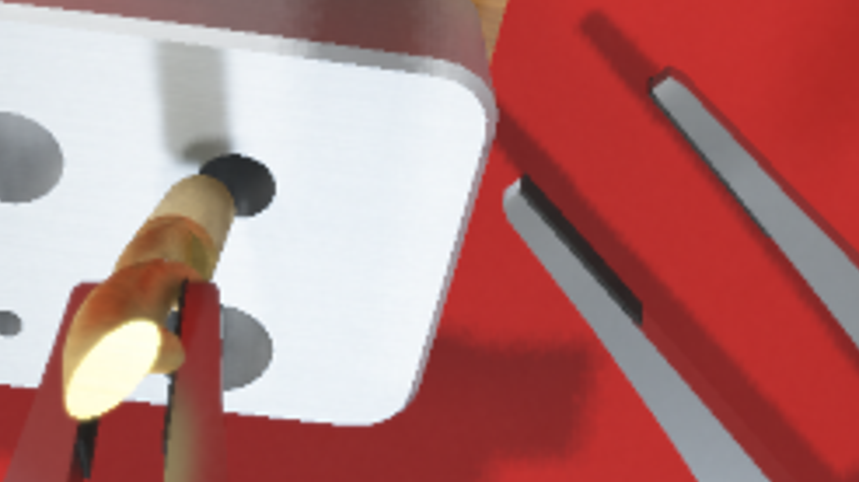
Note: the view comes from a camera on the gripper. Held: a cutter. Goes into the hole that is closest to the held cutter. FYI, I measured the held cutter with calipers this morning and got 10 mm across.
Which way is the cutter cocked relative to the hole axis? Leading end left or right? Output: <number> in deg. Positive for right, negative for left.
3
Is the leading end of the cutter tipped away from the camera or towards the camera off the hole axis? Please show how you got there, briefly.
If it were straight, the cutter would be seen about 39° from end-on
It's seen about 10° from end-on
Its back end leans 39 - 10 = 29° towards the camera, so its leading end points away from the camera
Final answer: away
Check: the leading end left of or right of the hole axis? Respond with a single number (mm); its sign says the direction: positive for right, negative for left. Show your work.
Leading end at (199, 209), hole at (235, 187)
Gap along the axis ≈ 5.5 mm
Pushed straight in, it lands at (201, 185)
Its miss has a component of 33.7 px left
Scale that way ≈ 7.12 px/mm
Offset = 33.7 / 7.12 = 4.7 mm
Final answer: -4.7
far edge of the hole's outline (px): (232, 218)
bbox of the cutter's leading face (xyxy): [170, 181, 228, 238]
